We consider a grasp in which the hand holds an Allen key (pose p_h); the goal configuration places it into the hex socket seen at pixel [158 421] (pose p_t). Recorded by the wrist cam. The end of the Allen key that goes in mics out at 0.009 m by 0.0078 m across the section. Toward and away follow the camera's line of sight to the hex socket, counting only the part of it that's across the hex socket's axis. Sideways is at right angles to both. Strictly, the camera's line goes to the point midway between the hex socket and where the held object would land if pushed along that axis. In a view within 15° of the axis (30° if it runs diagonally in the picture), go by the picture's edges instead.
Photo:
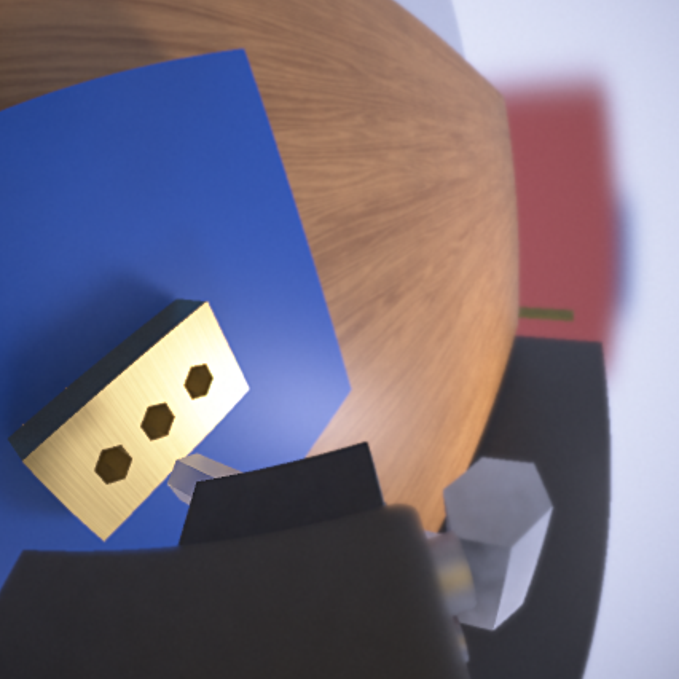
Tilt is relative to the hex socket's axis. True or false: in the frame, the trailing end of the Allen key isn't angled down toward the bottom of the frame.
True
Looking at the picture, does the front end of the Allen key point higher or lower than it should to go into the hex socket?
lower
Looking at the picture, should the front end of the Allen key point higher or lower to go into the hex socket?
higher
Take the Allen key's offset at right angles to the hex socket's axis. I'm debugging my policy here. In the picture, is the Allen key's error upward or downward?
Downward
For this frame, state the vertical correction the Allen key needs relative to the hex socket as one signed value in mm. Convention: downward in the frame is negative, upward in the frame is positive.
+6.9 mm
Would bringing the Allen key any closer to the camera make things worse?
Yes
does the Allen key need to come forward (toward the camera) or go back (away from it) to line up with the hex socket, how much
back, 4.9 mm
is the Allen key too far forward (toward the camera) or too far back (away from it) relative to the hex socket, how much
too far forward, 4.9 mm
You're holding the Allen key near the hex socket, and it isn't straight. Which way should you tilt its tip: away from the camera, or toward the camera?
toward
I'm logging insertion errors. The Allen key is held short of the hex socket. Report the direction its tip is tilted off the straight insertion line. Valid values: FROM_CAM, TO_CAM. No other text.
FROM_CAM
